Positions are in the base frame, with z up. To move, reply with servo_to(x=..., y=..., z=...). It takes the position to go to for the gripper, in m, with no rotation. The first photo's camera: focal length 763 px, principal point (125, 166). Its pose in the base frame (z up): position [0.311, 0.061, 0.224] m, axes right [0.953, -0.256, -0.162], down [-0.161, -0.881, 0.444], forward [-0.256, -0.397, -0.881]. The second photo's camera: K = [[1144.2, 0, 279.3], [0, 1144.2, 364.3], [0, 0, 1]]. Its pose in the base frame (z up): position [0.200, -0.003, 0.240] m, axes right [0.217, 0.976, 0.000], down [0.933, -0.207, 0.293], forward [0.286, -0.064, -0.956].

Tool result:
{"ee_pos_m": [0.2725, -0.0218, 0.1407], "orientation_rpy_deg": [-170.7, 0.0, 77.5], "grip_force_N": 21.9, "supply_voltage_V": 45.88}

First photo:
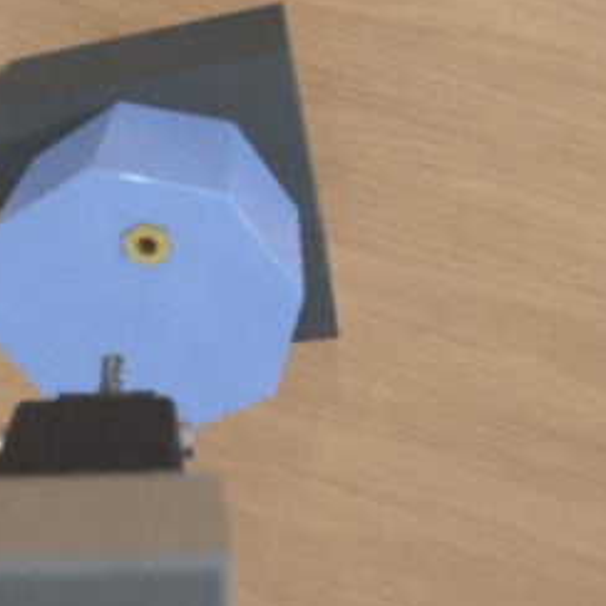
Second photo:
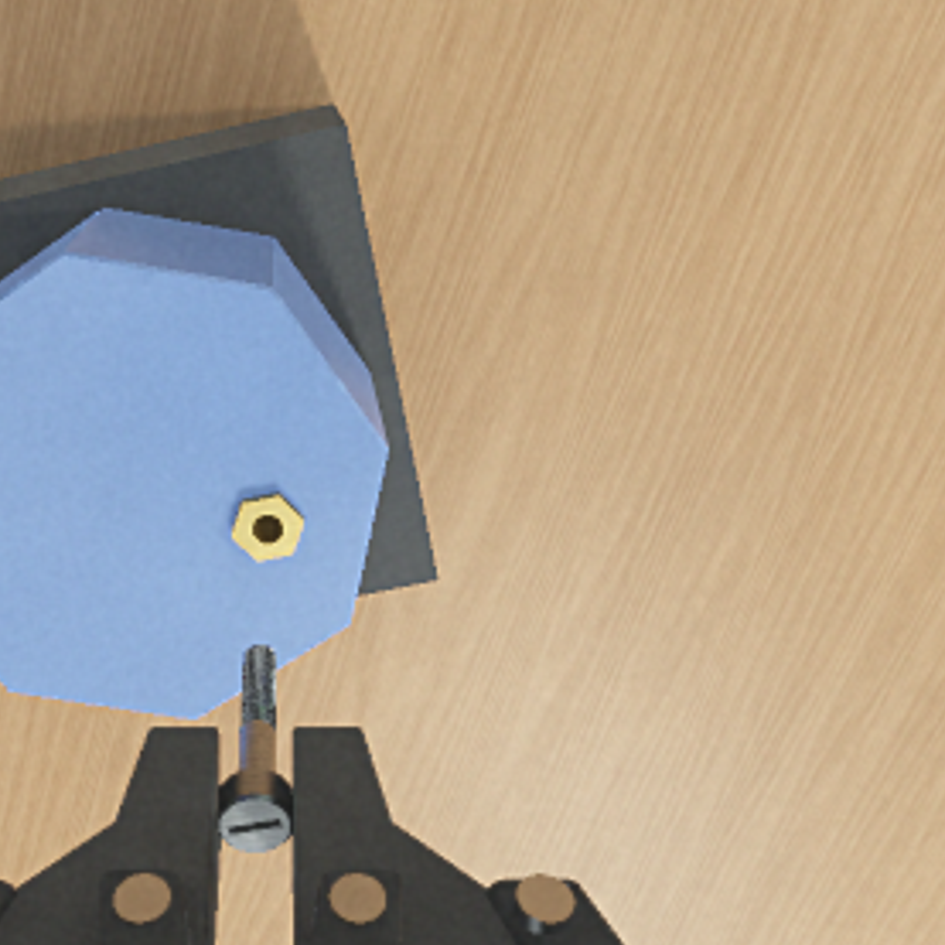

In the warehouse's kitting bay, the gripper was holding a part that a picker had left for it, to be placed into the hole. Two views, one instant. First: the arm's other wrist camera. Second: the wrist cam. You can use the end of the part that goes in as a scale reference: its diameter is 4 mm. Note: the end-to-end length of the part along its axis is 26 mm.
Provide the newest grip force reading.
21.9 N
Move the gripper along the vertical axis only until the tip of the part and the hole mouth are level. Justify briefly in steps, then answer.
Now at [0.2725, -0.0218, 0.1407]
Move by [0.0000, 0.0000, -0.0364]
x: 0.2725 + 0.0000 = 0.2725
y: -0.0218 + 0.0000 = -0.0218
z: 0.1407 - 0.0364 = 0.1043
=> servo_to(x=0.2725, y=-0.0218, z=0.1043)
